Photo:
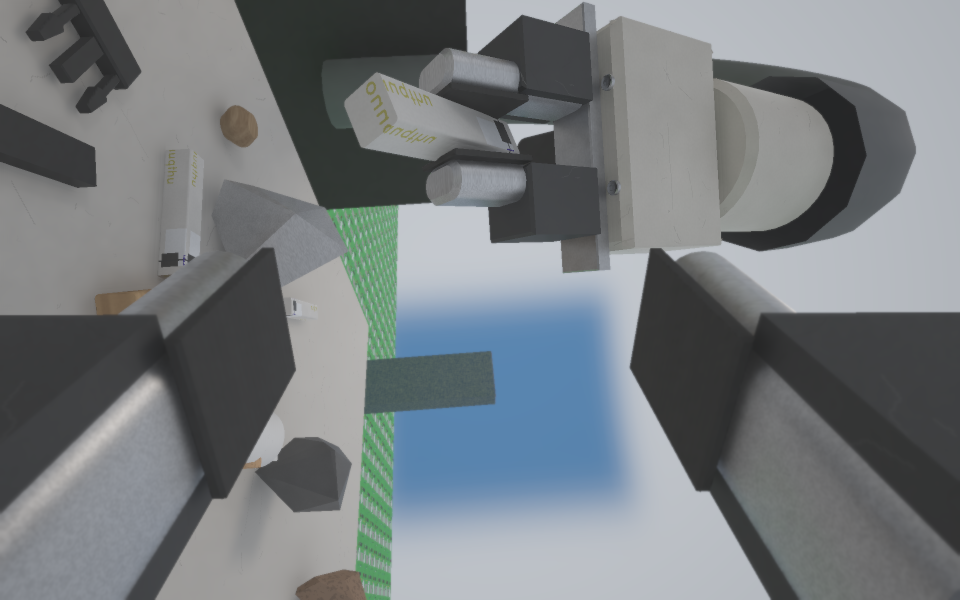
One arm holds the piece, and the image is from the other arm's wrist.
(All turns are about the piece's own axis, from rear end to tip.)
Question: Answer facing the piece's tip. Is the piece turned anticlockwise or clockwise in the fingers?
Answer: Anticlockwise

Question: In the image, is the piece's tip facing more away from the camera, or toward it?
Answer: Toward
